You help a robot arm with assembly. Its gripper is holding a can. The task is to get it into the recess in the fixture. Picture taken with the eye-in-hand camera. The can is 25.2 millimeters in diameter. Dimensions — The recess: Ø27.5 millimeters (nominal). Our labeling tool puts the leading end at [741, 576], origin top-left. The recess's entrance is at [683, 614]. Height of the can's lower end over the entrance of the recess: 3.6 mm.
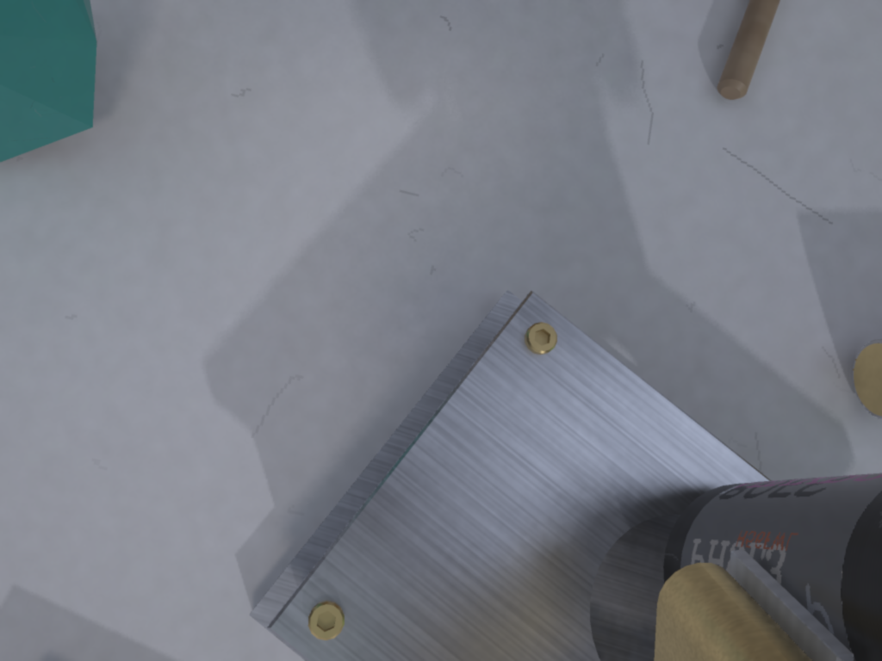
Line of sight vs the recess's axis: 27°
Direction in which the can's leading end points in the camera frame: [-0.16, 0.25, 0.96]
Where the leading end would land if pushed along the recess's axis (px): [727, 573]
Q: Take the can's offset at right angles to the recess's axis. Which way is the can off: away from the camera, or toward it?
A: away
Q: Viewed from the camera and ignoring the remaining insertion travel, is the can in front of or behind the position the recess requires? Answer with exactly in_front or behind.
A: behind
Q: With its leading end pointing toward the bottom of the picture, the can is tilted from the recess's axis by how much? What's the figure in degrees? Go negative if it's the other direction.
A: 2
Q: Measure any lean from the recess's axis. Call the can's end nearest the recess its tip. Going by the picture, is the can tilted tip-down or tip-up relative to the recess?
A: tip-down
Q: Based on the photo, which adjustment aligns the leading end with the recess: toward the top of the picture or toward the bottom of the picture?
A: Down
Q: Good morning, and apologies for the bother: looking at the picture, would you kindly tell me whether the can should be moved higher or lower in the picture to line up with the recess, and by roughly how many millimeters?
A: Lower, by 7.2 mm
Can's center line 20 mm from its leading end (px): [841, 591]
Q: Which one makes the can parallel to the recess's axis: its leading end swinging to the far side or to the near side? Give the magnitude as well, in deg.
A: Far side, 1°
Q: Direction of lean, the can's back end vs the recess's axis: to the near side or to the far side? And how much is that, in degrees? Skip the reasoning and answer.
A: Far side, 1°
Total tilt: 2°
